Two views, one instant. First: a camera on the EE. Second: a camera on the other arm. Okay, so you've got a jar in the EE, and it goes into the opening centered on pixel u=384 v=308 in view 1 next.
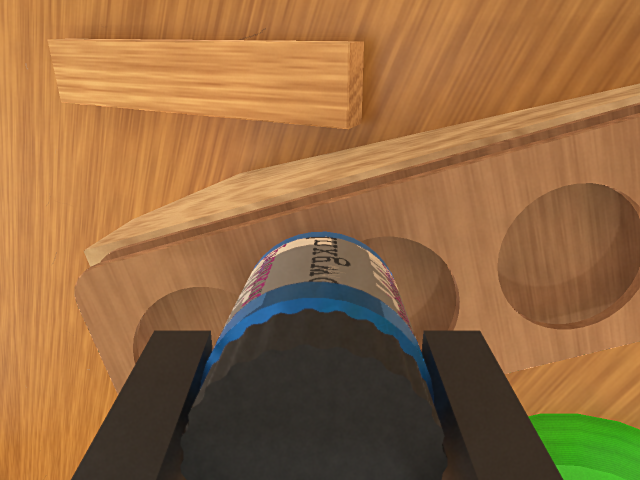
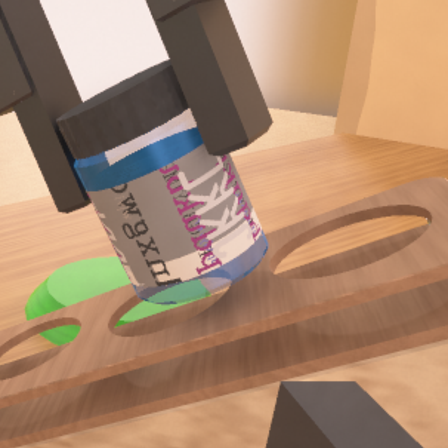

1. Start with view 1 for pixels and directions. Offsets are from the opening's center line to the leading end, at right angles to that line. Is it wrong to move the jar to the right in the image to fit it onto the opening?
No
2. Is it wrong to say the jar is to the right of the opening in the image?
Yes
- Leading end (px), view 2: (201, 272)
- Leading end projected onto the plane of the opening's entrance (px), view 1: (321, 291)
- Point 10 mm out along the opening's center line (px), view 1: (390, 324)
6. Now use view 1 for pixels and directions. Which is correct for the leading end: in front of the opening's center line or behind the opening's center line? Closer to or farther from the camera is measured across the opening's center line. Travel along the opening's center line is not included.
In front
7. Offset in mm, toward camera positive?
8.5 mm
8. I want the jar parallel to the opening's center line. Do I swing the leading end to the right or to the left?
Left
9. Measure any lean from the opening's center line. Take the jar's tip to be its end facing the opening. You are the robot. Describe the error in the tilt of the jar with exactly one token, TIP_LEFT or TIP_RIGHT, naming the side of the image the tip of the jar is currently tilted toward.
TIP_RIGHT
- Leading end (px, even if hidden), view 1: (321, 303)
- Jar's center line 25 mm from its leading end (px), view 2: (167, 198)
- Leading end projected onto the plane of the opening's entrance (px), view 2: (214, 298)
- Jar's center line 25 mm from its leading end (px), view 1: (319, 349)
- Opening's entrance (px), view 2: (167, 301)
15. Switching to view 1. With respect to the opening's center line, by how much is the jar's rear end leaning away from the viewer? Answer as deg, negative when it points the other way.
-1
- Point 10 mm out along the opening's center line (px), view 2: (153, 274)
